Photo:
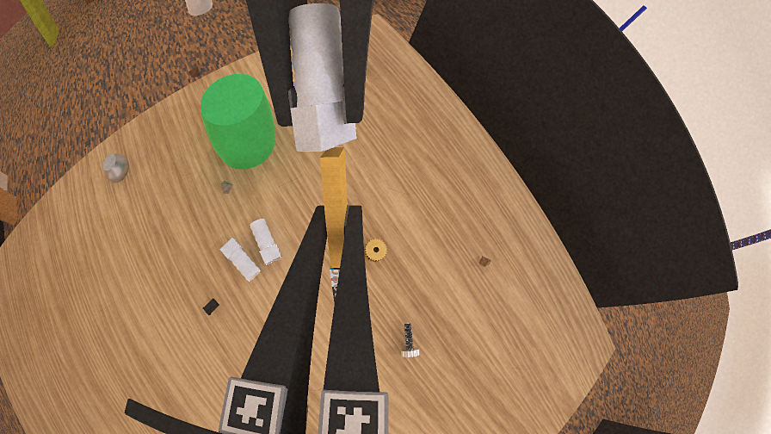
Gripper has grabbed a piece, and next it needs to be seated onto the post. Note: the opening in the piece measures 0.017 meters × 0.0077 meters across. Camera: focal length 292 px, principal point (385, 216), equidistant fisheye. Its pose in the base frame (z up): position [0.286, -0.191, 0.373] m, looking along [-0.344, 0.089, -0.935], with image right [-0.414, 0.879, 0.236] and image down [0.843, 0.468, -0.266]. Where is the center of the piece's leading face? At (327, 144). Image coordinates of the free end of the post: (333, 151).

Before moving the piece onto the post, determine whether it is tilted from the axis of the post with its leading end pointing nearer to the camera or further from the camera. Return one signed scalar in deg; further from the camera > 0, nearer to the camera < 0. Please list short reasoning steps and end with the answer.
If it were straight, the piece would be seen about 78° from end-on
It's seen about 80° from end-on
Its tail end leans 80 - 78 = 2° further from the camera, so its leading end points nearer to the camera
Final answer: -2
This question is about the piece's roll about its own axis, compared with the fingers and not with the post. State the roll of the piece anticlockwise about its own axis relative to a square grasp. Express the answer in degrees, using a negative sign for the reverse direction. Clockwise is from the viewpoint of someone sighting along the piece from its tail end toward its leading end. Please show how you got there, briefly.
Across its leading end, its midline runs from (314, 144) to (341, 144)
Square in the fingers, that would run from (311, 146) to (344, 142)
So it's rolled about 28° clockwise
Final answer: -28
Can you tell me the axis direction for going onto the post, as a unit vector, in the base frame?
[0.60, 0.46, -0.66]
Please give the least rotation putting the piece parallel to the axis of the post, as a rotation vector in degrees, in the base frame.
[-3, 0, -3]
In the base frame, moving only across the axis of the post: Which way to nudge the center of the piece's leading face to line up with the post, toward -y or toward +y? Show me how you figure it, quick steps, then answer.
Move to the right ≈ 2.0 mm, along [-0.54, 0.84, 0.10]
Move further from the camera ≈ 2.2 mm, along [-0.59, -0.30, -0.75]
y: 2.0 × 0.84 + 2.2 × -0.3 = 1.0 mm
Final answer: +y
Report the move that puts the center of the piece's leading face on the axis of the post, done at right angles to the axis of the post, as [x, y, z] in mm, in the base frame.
[-2.4, 1.0, -1.5]
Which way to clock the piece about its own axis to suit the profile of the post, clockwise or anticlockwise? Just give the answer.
anticlockwise
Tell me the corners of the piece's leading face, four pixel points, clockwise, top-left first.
(295, 151), (331, 138), (357, 138), (322, 151)
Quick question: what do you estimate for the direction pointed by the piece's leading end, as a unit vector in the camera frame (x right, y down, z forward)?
[0.07, 0.90, 0.43]
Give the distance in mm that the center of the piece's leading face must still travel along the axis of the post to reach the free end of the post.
3.7 mm
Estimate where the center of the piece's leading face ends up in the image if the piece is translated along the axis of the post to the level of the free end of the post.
(328, 153)
